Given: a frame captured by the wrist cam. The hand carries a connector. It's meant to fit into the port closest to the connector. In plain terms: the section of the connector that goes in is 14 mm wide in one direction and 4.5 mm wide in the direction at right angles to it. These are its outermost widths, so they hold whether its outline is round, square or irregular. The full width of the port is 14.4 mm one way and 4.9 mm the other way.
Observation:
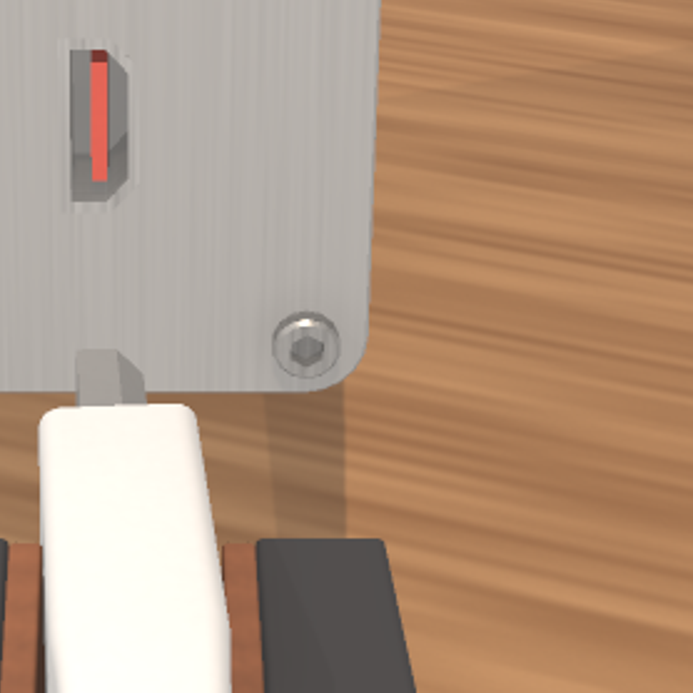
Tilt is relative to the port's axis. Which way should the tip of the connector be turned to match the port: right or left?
Right

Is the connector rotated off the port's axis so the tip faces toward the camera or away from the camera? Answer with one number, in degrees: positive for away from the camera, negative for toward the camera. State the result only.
+0.3

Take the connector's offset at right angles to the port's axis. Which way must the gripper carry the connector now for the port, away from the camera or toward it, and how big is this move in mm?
Toward the camera, 2.2 mm.

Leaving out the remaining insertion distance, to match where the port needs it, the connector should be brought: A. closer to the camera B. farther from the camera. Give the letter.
A
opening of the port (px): (99, 126)
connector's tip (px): (109, 436)
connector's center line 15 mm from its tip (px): (123, 577)
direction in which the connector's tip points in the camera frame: [-0.07, -0.32, 0.95]
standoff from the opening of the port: 41.6 mm
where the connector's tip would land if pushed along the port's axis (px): (114, 149)
